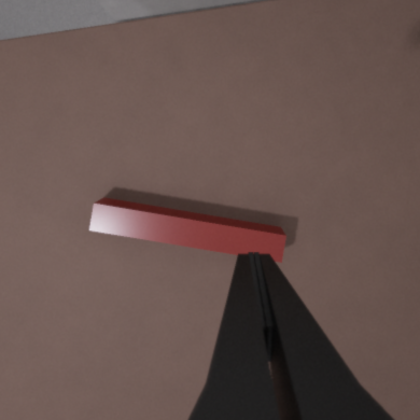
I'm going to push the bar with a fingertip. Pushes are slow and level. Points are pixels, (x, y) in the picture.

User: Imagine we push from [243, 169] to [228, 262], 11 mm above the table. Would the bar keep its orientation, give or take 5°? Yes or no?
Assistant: No
